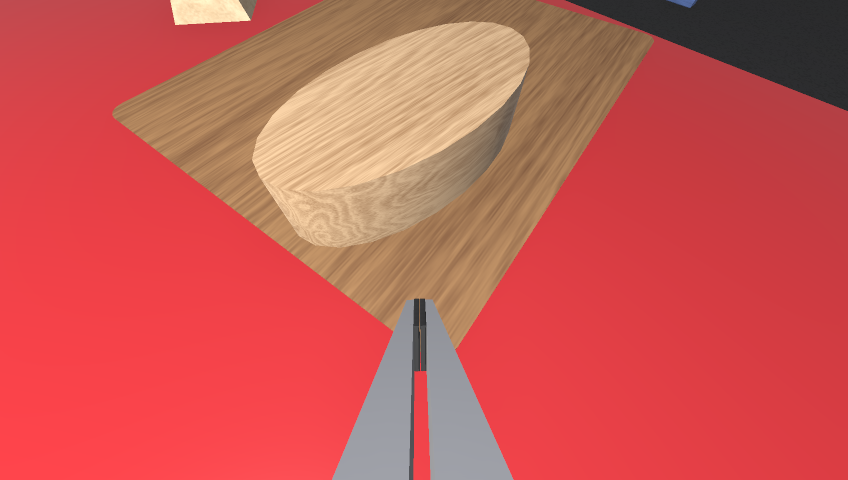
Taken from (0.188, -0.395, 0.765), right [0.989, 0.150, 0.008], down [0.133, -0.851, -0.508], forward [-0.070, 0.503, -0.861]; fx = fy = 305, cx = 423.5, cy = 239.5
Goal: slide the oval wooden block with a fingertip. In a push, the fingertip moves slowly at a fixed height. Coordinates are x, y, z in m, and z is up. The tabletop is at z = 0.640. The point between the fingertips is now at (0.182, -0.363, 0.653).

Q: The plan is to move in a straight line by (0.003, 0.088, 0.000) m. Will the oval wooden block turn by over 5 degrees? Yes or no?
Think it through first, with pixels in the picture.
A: The push goes from (419, 318) to (452, 153).
In the picture, it goes mostly up.
The center of mass is at (411, 124). Projected to the push's height, it's at (412, 136).
The push's line passes right of the center of mass.
Pushing up, right of the center of mass, turns it counterclockwise.
Answer: Yes
